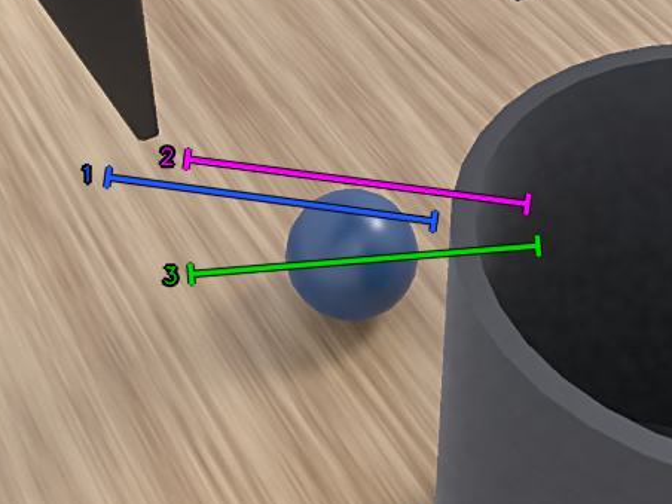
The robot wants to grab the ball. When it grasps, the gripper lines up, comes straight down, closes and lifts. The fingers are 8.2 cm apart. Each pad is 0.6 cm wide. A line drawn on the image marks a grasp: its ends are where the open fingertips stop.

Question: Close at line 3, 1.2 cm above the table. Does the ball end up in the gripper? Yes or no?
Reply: Yes
